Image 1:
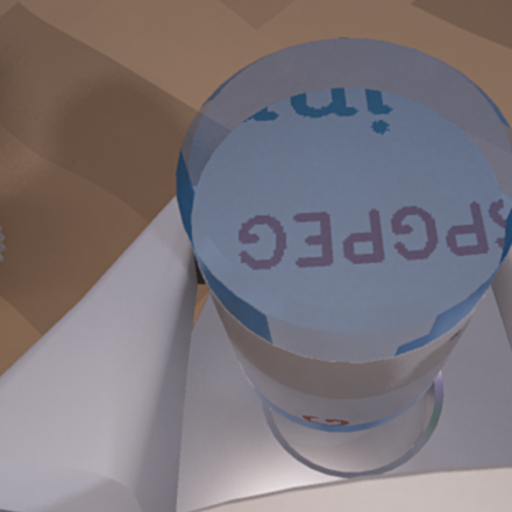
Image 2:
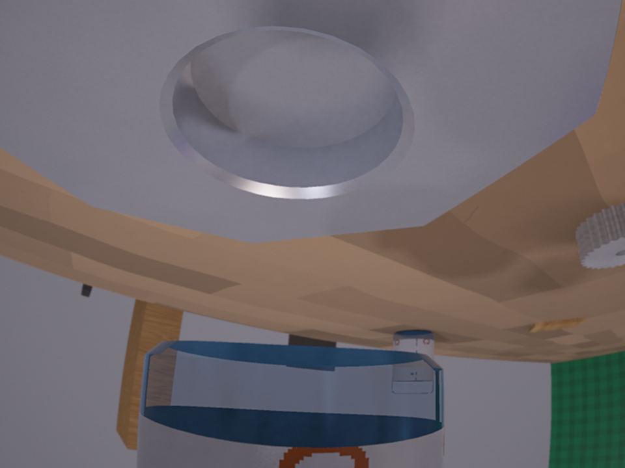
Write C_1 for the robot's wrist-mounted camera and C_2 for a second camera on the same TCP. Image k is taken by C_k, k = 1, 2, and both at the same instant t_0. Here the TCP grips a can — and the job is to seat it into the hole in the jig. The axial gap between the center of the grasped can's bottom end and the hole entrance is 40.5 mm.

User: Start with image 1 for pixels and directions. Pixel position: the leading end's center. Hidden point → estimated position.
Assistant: (341, 332)
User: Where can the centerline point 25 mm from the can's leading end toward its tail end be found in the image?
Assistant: (344, 286)
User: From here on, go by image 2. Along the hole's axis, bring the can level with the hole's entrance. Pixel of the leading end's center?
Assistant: (313, 145)
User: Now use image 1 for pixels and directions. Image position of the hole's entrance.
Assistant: (353, 389)
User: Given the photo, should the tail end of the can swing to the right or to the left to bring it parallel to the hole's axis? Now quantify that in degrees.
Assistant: Right, 2 degrees
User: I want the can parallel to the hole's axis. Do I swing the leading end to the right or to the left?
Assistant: Left
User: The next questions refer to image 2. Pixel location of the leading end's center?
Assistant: (294, 359)
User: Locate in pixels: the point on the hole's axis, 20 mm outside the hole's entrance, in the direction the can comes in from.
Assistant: (270, 228)
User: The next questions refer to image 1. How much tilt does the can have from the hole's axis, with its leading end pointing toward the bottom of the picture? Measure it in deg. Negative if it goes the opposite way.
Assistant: 0
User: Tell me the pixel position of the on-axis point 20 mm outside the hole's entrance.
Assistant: (360, 369)
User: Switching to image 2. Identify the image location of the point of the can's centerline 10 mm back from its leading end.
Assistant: (291, 422)
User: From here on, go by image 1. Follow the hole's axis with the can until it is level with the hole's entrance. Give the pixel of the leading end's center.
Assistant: (331, 380)
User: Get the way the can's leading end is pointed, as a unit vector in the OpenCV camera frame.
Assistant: [0.05, 0.61, 0.79]
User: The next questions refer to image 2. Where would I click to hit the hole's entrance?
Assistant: (283, 134)
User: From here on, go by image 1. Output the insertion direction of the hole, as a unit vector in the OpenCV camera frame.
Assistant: [0.01, 0.61, 0.79]
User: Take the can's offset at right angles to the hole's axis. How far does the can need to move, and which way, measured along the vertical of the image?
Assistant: 2.6 mm toward the bottom
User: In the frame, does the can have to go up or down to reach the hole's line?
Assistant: It has to go down in the frame.
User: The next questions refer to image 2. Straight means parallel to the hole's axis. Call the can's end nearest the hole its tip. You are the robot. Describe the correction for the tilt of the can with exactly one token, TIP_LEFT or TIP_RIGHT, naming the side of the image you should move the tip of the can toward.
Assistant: TIP_RIGHT
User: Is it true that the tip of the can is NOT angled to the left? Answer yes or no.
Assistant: no
